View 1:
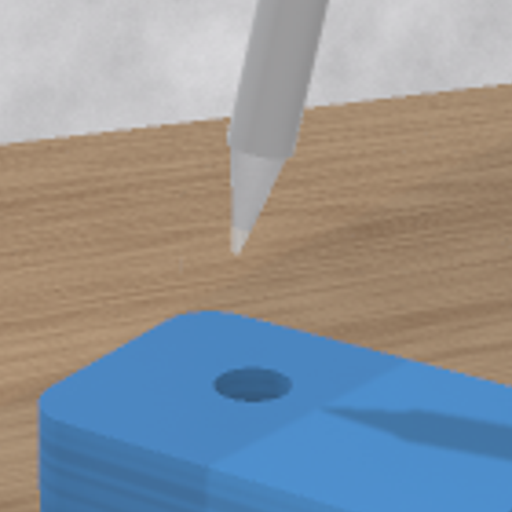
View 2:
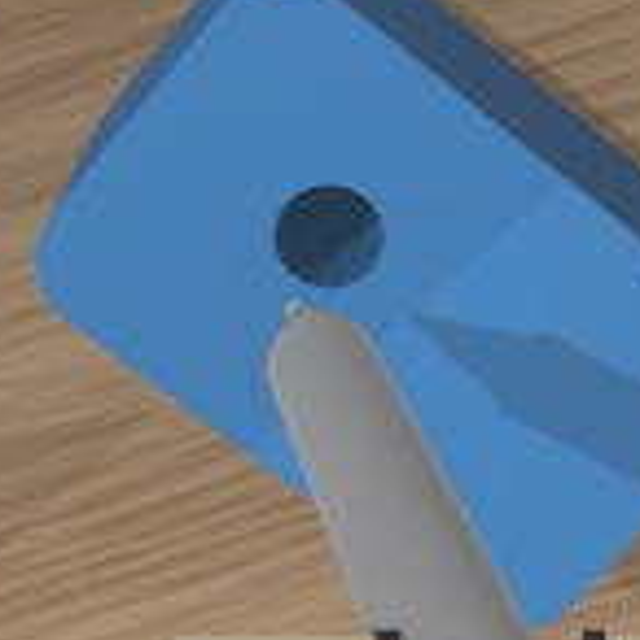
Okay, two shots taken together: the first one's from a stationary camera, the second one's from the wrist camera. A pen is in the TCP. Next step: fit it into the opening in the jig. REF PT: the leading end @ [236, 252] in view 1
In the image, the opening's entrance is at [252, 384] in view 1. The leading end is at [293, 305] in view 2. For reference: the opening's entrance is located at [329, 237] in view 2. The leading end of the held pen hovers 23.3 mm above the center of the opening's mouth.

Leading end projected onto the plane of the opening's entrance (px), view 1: [233, 385]
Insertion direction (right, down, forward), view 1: [-0.04, 0.96, 0.29]
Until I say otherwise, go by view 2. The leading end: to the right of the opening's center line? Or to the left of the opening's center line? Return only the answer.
Left
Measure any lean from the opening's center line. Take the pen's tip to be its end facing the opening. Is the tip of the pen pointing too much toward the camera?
No
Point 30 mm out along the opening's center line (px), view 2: [321, 326]
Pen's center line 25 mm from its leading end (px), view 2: [333, 390]
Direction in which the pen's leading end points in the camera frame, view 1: [-0.23, 0.94, 0.24]
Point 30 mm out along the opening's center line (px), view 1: [256, 212]
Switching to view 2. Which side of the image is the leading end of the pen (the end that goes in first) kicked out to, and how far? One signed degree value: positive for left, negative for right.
11°
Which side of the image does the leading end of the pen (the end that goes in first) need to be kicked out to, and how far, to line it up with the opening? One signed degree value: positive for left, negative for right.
-11°
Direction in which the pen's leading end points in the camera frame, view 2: [-0.19, -0.29, 0.94]
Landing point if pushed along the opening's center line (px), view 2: [301, 237]
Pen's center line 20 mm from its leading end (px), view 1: [262, 135]
